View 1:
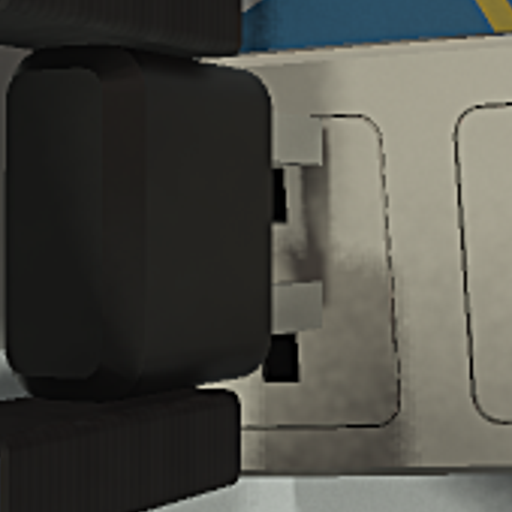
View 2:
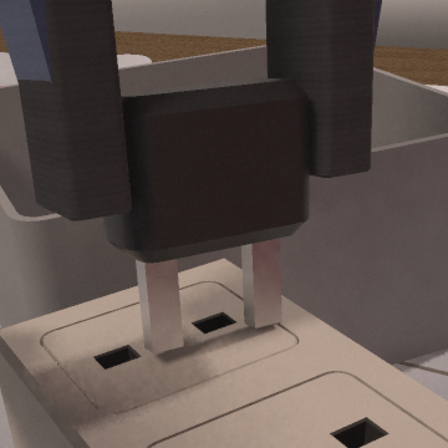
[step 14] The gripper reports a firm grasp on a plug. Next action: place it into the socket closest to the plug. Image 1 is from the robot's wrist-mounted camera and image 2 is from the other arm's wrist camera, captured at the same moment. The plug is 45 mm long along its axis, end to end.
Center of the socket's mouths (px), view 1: (273, 275)
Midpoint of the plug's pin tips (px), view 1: (311, 223)
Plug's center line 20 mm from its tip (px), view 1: (215, 223)
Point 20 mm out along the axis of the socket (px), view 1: (198, 294)
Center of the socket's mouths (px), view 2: (166, 339)
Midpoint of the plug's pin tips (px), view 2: (215, 336)
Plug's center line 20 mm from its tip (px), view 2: (209, 234)
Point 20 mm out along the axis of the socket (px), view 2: (158, 245)
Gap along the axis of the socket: 1.4 mm
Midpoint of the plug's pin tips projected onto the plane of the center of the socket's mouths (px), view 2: (215, 342)
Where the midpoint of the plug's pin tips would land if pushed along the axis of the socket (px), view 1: (315, 222)
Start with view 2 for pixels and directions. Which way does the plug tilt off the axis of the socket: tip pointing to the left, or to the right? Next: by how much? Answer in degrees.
0.3° right
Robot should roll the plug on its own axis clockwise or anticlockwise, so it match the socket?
anticlockwise
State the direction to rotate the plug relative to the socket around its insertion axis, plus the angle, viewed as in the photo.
counterclockwise, 2.6°
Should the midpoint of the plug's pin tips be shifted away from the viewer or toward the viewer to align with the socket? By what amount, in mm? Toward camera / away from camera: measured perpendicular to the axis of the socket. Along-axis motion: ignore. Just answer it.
2.6 mm away
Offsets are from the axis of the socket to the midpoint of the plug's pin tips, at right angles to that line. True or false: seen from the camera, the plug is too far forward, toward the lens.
True
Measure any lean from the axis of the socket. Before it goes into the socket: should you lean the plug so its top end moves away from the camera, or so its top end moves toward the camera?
toward
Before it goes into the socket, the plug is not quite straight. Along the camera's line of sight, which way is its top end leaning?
Away from the camera
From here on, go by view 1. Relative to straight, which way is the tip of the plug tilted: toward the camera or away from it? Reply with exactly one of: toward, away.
toward
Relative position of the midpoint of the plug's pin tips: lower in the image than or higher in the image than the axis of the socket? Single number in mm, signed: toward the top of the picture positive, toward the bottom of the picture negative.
+5.9
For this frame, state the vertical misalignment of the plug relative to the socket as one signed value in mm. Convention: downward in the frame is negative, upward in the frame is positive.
+5.9 mm
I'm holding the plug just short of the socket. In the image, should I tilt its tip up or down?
Up
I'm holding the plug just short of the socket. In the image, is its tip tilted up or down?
Down
